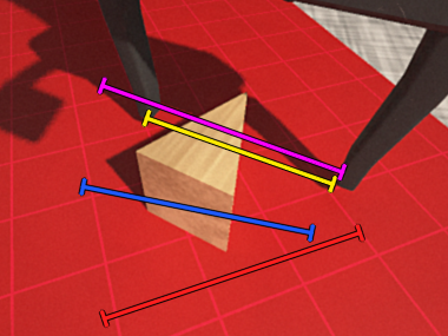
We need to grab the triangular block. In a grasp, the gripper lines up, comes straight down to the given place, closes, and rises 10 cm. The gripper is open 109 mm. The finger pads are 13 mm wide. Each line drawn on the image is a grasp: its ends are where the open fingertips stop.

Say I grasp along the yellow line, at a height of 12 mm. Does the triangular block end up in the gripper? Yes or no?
Yes
